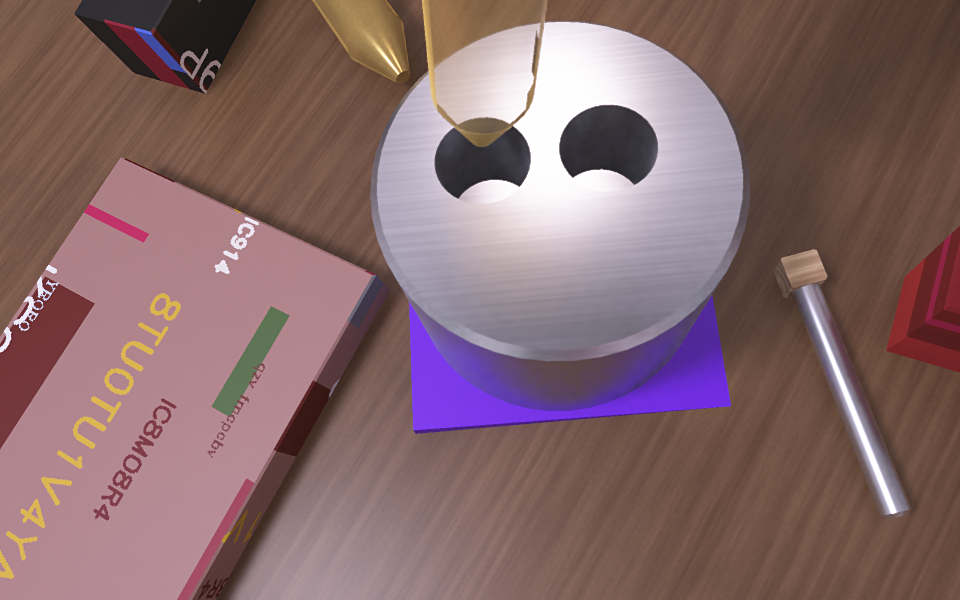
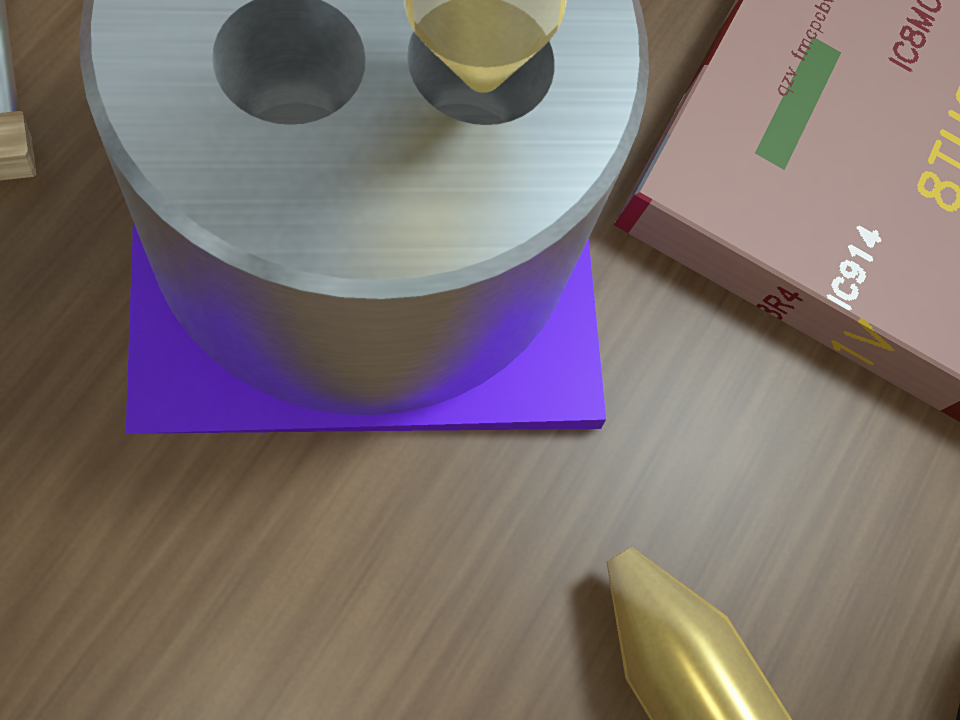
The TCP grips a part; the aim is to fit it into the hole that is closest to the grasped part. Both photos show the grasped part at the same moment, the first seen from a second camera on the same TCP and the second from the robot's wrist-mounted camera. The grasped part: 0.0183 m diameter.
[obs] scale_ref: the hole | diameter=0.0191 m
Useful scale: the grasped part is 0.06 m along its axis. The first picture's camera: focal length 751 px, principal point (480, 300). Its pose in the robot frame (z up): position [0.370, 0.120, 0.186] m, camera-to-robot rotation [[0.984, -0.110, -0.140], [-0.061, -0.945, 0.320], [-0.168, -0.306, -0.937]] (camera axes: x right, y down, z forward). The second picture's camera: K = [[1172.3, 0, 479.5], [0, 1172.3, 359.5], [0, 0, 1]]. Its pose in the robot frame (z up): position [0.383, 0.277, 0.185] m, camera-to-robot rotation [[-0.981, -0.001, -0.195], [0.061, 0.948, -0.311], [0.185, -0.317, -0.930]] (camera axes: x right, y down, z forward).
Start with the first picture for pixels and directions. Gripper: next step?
Swing the part's tail end 6° left, pivoting on its tip. Move the part 0.6 mm left and 3.8 mm towards the camera. Then guide it straight in.
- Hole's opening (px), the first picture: (482, 159)
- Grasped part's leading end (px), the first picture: (481, 136)
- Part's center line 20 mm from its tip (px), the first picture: (483, 75)
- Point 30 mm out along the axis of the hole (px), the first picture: (465, 66)
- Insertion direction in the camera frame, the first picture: [0.09, 0.31, 0.94]
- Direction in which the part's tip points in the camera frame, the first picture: [-0.01, 0.32, 0.95]
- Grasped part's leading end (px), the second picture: (483, 76)
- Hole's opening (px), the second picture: (481, 59)
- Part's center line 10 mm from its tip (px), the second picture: (484, 30)
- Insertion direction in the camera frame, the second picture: [-0.11, 0.32, 0.94]
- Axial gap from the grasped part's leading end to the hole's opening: 2.1 mm
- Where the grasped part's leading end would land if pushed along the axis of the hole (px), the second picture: (481, 85)
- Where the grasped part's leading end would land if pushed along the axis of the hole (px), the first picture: (482, 142)
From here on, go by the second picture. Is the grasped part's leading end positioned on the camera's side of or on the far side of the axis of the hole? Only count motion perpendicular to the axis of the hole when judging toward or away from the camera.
Camera's side
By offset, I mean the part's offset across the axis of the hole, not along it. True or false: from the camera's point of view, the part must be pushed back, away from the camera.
True
